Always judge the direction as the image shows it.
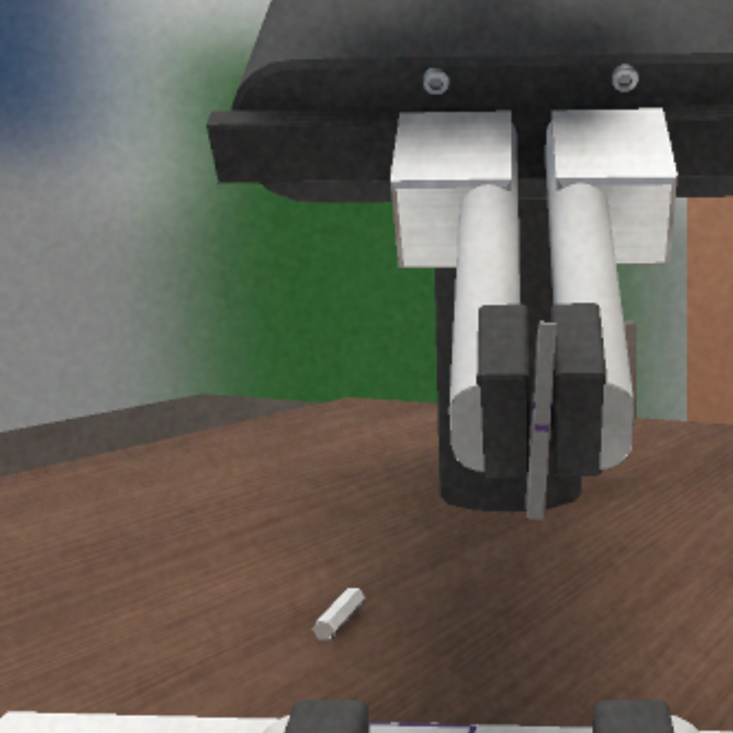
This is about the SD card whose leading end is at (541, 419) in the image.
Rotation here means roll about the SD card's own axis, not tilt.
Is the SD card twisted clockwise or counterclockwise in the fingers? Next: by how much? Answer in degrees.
clockwise, 5°
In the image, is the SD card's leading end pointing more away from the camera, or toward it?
toward
